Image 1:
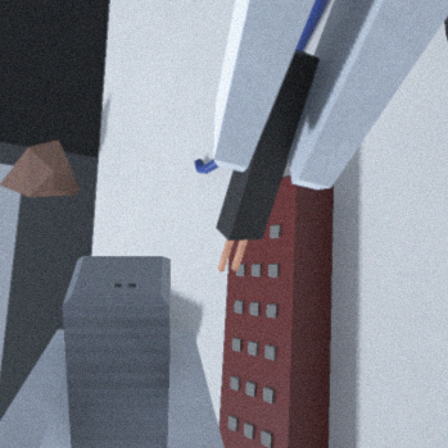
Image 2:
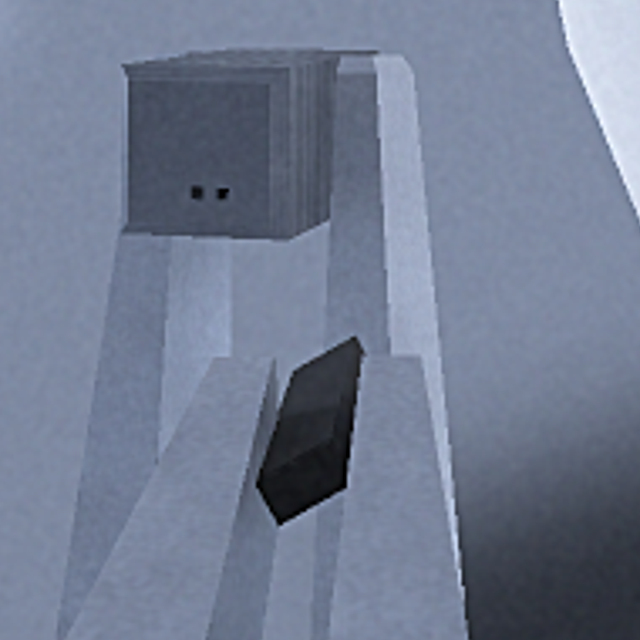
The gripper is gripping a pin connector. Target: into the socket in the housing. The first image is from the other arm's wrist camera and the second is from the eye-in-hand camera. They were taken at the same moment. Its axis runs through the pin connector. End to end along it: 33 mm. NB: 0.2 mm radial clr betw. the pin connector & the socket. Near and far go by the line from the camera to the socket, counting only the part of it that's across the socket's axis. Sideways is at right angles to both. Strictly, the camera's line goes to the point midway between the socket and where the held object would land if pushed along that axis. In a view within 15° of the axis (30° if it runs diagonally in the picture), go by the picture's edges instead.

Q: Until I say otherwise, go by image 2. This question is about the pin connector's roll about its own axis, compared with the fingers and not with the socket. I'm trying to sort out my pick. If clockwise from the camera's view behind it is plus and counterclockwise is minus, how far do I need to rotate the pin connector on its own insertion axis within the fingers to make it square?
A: 29°

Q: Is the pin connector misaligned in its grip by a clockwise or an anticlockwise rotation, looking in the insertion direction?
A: Anticlockwise

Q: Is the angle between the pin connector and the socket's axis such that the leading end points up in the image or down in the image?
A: Up

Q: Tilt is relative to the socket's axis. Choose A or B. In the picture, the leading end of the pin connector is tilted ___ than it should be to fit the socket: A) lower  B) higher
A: B

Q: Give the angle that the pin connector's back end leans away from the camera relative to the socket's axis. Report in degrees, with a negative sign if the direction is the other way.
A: -12

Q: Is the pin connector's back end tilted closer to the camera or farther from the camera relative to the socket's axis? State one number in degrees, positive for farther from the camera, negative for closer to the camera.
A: -12

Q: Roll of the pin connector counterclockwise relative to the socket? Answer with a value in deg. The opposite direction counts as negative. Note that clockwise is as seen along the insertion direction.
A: 29

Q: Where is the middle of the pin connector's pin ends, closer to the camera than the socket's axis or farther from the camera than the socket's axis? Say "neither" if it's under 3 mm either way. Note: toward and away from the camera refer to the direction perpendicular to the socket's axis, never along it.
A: Closer

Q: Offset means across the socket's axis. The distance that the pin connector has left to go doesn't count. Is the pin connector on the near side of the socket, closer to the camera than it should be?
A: Yes
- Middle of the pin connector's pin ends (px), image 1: (227, 269)
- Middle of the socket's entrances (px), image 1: (125, 285)
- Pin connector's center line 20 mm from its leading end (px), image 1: (266, 145)
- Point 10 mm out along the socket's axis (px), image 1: (123, 231)
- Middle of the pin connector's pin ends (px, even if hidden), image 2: (339, 351)
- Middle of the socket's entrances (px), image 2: (209, 194)
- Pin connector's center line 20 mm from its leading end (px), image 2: (320, 421)
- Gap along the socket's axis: 9 mm
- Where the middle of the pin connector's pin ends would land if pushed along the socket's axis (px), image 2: (371, 327)
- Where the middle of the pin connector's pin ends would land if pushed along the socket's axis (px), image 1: (226, 325)
